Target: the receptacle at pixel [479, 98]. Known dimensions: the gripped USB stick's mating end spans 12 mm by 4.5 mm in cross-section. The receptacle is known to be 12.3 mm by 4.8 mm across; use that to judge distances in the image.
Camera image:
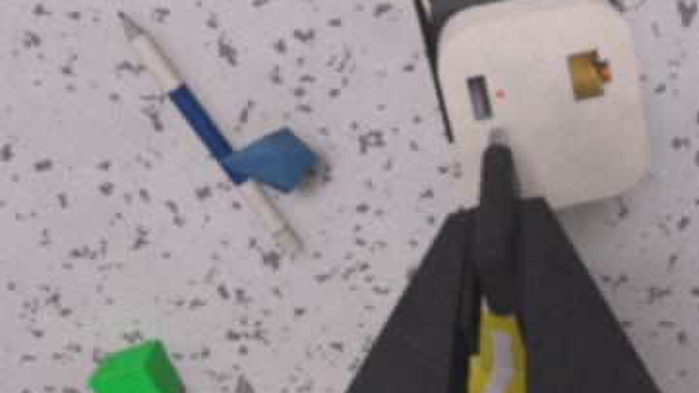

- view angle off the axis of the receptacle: 23°
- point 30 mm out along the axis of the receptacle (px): [485, 154]
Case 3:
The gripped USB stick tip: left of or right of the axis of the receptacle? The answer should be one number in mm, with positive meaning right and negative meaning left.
4.1
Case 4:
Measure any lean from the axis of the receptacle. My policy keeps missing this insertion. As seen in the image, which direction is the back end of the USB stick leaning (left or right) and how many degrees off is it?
Left, 5 degrees
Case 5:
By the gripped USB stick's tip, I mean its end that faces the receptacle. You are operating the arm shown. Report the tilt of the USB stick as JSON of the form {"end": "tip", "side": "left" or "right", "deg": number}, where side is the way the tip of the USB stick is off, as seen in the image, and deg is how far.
{"end": "tip", "side": "right", "deg": 5}
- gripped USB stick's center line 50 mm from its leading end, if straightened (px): [520, 269]
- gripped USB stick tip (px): [502, 147]
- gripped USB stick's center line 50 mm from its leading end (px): [499, 278]
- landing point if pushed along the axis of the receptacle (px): [501, 144]
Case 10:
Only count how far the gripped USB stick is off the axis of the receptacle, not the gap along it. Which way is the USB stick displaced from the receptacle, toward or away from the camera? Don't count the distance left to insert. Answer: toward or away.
away
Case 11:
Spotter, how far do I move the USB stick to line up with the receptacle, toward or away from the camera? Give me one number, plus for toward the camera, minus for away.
+13.7 mm
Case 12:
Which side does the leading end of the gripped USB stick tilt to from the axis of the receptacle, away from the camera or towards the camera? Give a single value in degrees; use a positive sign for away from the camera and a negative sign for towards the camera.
-2
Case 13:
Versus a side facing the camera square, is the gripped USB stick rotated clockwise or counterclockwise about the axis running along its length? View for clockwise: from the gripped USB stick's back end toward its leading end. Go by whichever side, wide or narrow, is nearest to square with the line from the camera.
counterclockwise
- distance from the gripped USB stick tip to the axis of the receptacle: 14.3 mm
